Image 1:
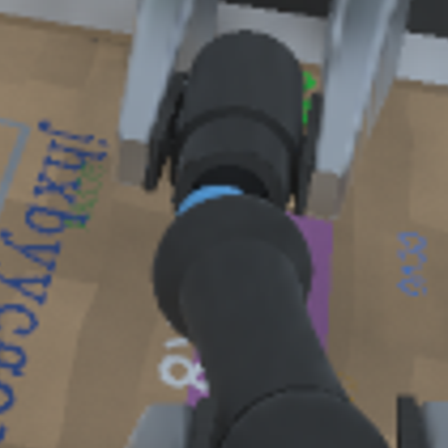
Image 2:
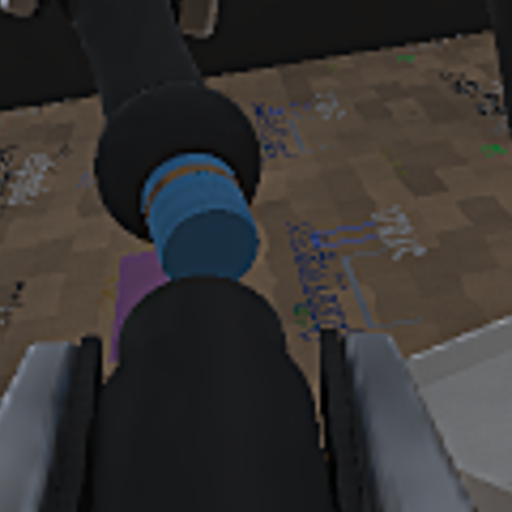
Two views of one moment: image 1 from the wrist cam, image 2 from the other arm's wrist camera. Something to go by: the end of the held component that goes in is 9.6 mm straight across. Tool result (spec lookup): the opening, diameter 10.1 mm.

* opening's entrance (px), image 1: (229, 201)
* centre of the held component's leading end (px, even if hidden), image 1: (215, 222)
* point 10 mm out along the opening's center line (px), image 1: (224, 236)
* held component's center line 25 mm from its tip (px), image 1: (244, 308)
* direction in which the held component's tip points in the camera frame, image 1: [-0.17, -0.21, 0.96]
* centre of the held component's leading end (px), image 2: (210, 251)
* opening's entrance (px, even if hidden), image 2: (202, 348)
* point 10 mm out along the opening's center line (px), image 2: (198, 288)
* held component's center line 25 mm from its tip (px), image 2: (161, 119)
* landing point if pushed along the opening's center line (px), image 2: (215, 320)
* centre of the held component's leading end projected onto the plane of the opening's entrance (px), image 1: (222, 181)

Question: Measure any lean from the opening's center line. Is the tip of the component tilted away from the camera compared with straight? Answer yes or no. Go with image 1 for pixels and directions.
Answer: yes

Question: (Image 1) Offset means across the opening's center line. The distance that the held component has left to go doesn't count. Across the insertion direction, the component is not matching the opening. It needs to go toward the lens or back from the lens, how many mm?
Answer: Back from the lens, 3 mm.

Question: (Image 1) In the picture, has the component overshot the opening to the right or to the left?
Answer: It has overshot to the left.

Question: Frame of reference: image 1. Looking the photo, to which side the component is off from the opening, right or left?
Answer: Left

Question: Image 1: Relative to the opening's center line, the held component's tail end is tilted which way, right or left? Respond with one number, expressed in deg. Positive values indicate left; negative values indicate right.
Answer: -10

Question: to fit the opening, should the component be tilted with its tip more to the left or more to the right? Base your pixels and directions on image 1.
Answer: right

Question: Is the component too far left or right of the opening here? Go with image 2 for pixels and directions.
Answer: right

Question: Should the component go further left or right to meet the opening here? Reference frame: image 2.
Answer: left
